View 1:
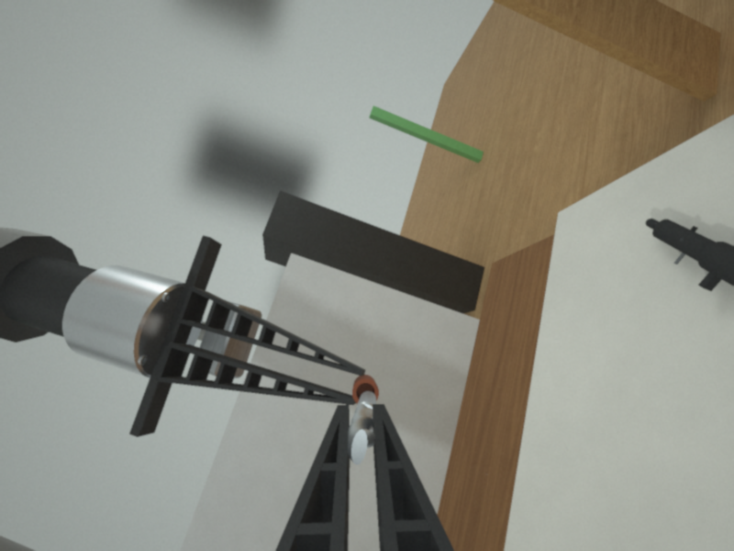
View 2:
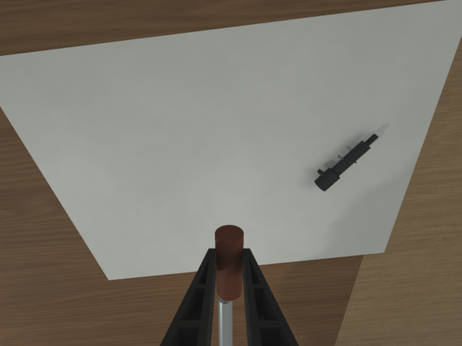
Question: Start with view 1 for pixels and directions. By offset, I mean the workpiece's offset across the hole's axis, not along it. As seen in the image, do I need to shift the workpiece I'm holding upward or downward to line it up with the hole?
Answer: upward
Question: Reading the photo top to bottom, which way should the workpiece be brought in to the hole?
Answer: Toward the top
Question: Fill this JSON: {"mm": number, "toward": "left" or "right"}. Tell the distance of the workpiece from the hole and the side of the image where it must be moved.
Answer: {"mm": 1, "toward": "left"}
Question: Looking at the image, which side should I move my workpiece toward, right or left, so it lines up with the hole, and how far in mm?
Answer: Left, 1 mm
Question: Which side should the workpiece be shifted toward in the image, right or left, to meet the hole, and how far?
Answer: Left, 1 mm
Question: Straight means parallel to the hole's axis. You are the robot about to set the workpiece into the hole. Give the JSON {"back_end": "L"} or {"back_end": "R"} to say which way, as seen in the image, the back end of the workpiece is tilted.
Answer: {"back_end": "L"}
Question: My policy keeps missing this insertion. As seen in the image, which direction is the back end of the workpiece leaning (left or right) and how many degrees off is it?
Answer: Left, 2 degrees
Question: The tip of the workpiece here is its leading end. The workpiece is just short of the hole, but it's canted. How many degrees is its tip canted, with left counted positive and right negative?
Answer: -2°
